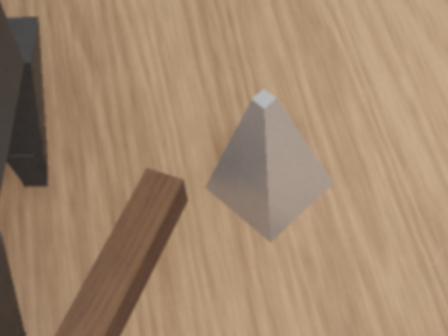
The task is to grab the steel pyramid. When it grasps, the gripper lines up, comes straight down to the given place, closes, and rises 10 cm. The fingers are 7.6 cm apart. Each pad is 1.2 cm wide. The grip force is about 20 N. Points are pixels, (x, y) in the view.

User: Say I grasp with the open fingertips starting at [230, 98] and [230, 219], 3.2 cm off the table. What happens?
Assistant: It slips out as the fingers close.
